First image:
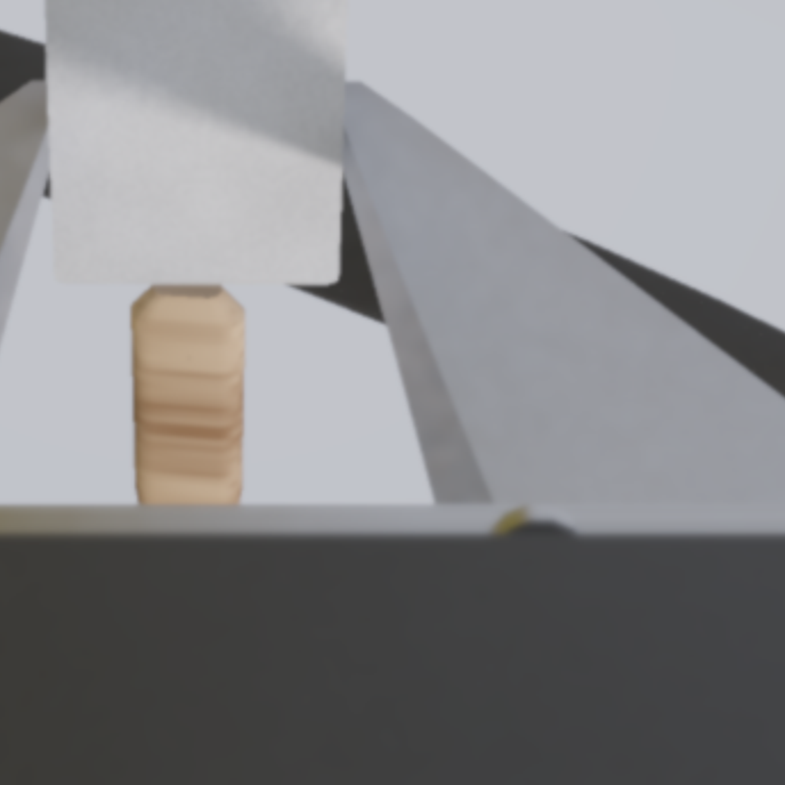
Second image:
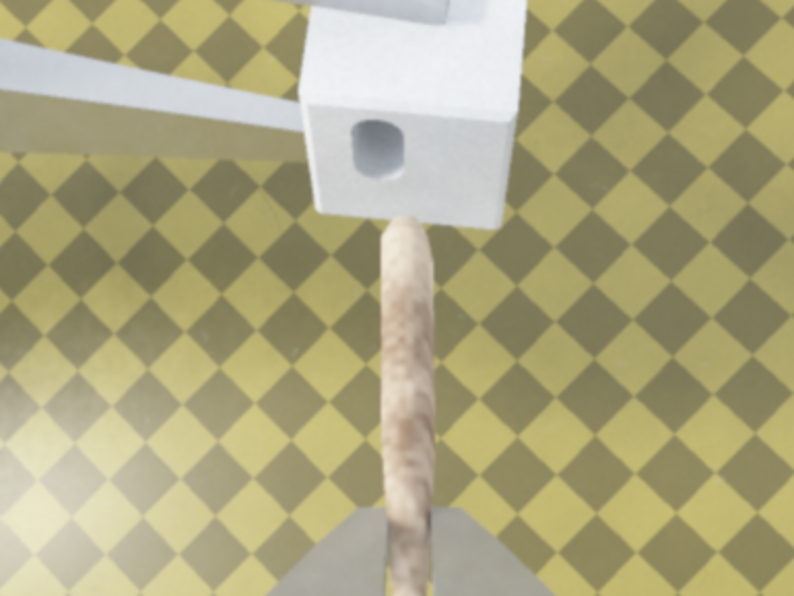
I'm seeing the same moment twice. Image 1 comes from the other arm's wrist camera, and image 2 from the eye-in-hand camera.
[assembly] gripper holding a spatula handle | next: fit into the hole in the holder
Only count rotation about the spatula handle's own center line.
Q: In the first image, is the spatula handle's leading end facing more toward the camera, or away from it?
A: Toward
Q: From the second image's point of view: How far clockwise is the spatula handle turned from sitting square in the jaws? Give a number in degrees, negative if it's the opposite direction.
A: -6
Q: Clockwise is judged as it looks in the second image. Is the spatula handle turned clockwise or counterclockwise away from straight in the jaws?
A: Counterclockwise
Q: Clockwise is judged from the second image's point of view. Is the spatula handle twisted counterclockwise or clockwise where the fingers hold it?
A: Counterclockwise
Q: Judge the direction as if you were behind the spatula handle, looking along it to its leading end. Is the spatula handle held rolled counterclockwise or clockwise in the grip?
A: Counterclockwise
